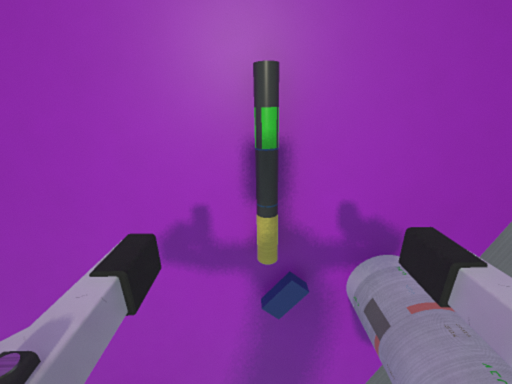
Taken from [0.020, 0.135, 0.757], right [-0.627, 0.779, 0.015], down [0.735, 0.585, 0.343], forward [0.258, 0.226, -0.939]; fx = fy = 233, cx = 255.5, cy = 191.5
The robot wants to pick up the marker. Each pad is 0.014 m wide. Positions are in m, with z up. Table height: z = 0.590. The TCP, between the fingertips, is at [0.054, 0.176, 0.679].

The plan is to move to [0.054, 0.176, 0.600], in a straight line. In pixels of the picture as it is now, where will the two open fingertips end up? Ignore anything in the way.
[200, 186] and [334, 184]

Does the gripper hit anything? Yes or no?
No

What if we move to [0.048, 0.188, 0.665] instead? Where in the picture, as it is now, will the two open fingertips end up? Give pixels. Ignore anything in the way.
[199, 238] and [409, 233]

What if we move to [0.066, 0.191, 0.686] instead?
[170, 302] and [411, 296]
